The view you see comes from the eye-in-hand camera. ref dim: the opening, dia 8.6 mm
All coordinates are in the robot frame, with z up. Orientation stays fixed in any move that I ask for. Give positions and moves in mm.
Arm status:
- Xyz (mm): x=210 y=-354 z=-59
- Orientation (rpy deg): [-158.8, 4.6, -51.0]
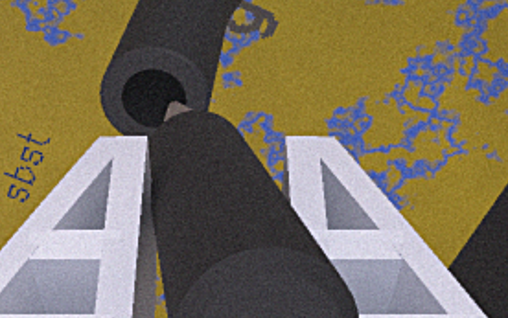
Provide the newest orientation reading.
[-158.8, 4.6, -51.0]
